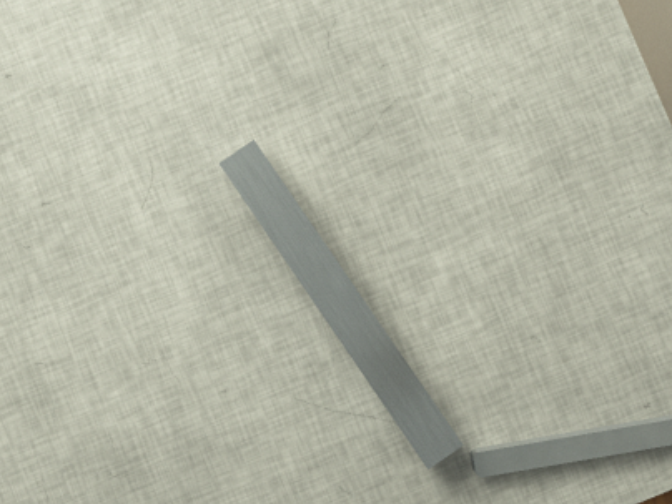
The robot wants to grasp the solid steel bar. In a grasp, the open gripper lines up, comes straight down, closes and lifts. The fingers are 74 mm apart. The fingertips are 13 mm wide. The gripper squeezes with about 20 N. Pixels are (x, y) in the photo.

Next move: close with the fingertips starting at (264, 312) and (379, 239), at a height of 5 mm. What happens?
It's held firmly, and lifts cleanly.
